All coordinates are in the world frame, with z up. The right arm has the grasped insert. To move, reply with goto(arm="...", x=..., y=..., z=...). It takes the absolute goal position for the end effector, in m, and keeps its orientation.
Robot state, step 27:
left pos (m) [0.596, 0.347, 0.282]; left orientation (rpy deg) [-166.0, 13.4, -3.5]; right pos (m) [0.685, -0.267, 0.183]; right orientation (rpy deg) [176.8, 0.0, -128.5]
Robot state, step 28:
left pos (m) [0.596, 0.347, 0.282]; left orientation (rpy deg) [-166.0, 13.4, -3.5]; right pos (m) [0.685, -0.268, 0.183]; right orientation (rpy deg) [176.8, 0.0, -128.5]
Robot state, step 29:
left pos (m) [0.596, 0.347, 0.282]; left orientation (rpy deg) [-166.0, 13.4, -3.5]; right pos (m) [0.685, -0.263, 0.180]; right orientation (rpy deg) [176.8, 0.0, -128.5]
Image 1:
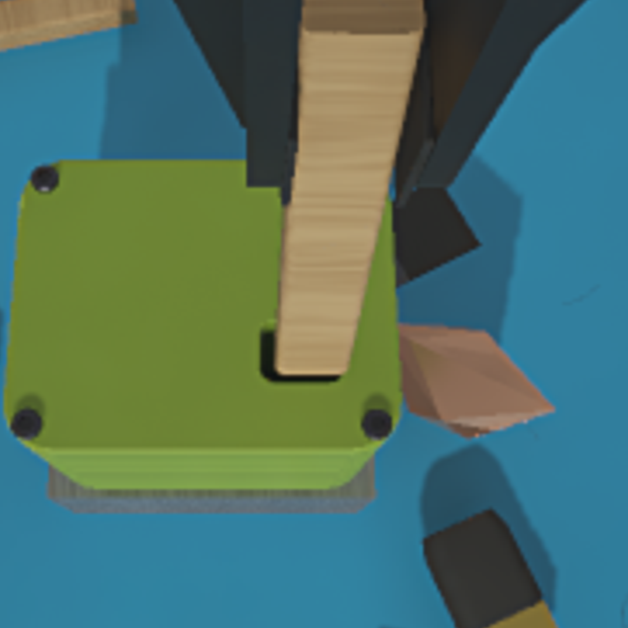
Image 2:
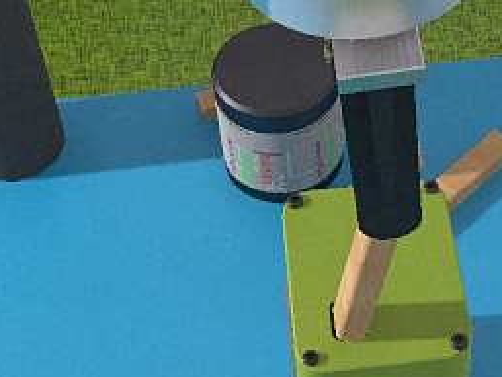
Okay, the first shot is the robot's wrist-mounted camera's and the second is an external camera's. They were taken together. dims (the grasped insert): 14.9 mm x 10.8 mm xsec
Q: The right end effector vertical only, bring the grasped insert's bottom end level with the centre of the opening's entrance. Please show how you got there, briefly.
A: Now at [0.685, -0.263, 0.180]
Move by [0.000, 0.000, -0.001]
x: 0.685 + 0.000 = 0.685
y: -0.263 + 0.000 = -0.263
z: 0.180 - 0.001 = 0.179
=> goto(arm="right", x=0.685, y=-0.263, z=0.179)
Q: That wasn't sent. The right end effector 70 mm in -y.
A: goto(arm="right", x=0.685, y=-0.333, z=0.180)
